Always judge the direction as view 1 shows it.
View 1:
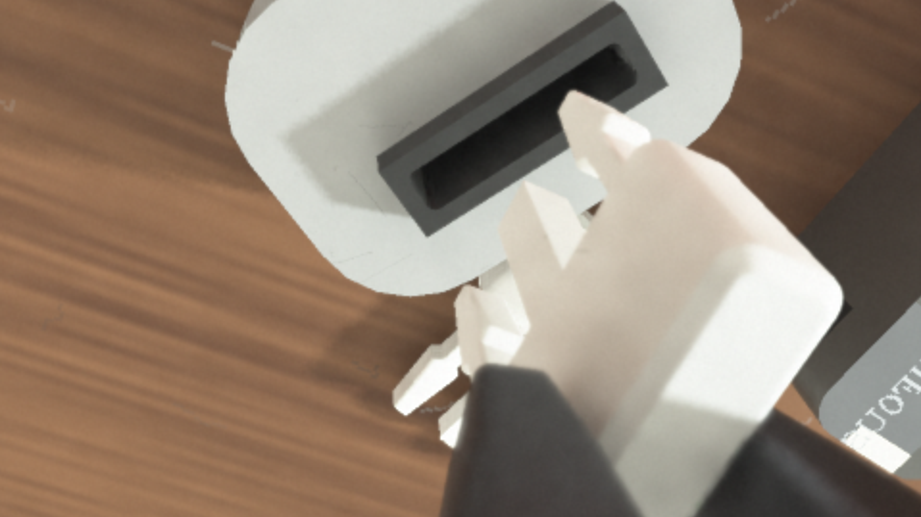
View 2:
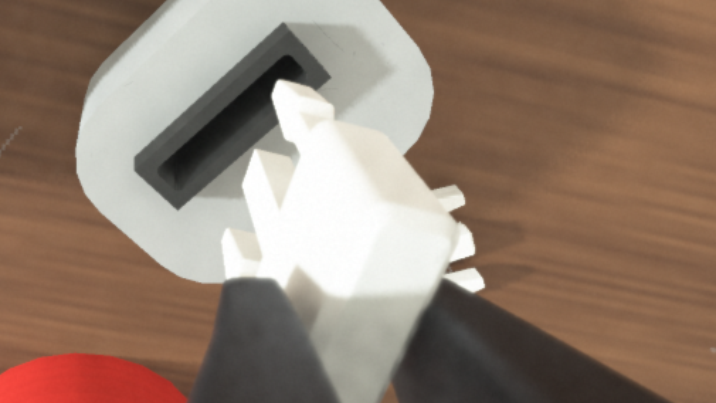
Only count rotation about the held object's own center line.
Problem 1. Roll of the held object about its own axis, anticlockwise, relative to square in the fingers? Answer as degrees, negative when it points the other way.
-13
